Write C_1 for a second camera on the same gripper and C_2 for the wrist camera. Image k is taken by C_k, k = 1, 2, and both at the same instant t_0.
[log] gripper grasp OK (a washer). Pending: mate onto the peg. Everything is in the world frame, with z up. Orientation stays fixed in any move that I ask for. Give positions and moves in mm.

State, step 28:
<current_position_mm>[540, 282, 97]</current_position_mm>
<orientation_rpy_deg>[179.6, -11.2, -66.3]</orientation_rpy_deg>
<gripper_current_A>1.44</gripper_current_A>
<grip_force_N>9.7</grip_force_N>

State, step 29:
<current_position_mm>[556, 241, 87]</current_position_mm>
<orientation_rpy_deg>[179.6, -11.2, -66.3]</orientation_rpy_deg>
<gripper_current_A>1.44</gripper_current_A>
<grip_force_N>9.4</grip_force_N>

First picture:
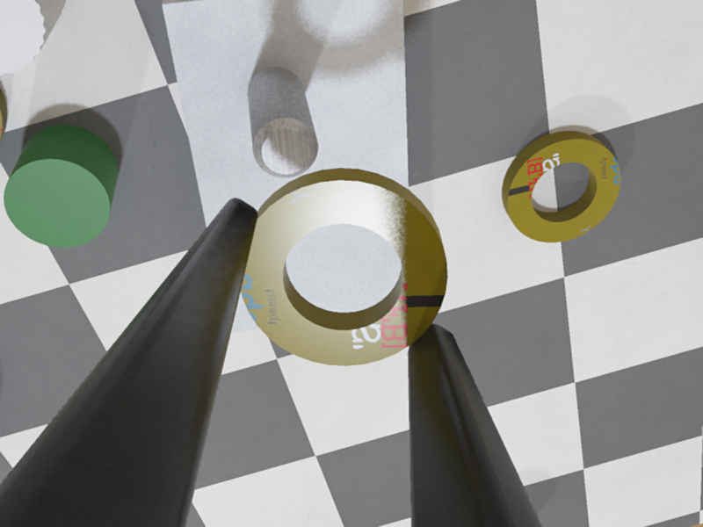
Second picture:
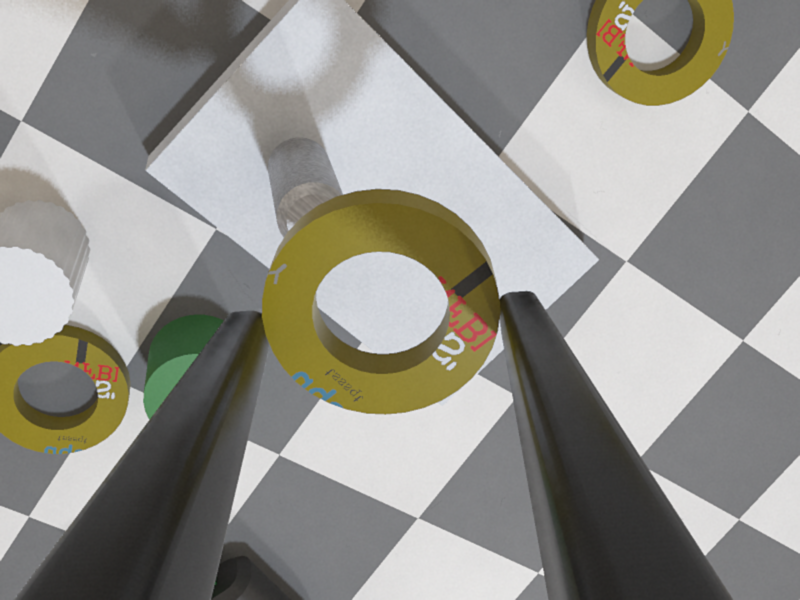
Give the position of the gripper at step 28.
[540, 282, 97]
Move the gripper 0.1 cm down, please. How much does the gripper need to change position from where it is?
[0, 0, -1]
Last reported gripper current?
1.44 A
